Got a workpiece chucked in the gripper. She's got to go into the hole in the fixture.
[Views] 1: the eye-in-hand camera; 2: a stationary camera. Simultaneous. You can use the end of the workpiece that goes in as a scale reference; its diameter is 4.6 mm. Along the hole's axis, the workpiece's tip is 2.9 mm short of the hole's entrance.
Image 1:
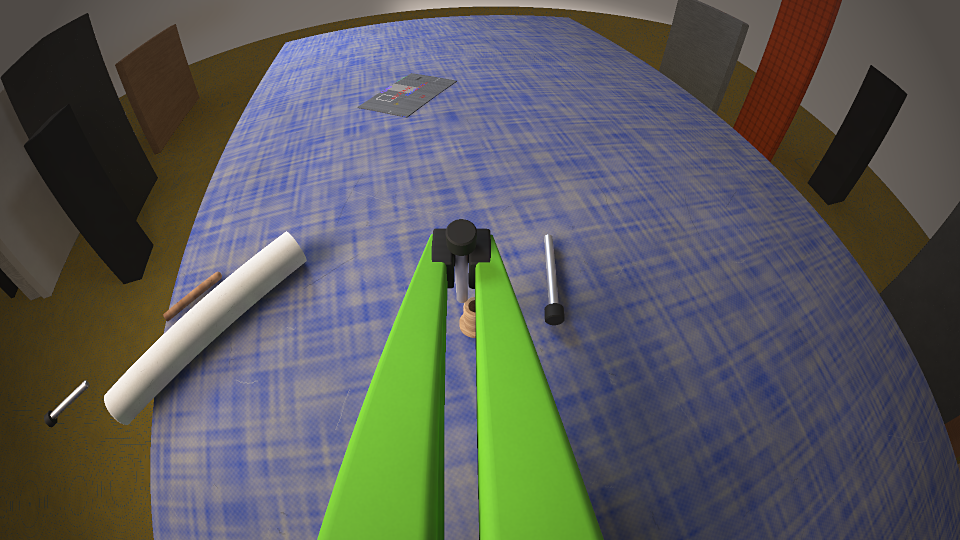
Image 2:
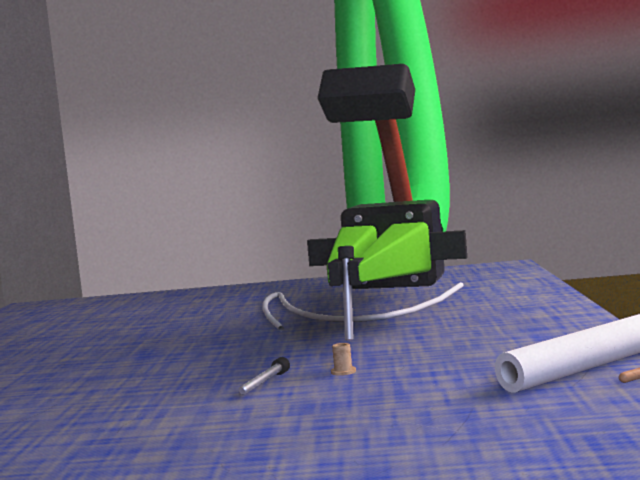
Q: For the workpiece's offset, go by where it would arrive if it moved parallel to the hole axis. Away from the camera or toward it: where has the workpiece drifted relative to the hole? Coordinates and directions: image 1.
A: Away from it

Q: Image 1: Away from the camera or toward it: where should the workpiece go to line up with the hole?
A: Toward it

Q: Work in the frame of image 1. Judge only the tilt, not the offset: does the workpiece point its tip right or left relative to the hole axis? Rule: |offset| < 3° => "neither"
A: neither

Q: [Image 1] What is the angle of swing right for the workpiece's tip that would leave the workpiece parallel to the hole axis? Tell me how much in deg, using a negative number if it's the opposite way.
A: +0.4

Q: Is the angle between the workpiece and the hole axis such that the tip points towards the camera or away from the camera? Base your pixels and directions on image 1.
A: Away

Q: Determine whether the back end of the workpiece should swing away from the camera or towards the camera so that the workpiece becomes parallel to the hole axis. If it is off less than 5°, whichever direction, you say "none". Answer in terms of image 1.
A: Away
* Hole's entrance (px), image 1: (475, 306)
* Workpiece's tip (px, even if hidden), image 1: (462, 298)
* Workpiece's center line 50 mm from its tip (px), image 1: (461, 233)
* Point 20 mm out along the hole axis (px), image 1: (476, 276)
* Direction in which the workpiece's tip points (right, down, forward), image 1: [-0.05, 0.45, 0.89]
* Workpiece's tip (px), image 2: (349, 340)
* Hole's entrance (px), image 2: (341, 344)
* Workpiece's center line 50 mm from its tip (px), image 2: (345, 248)
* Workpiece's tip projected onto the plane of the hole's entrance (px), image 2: (349, 345)
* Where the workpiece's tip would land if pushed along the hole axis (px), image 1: (462, 302)
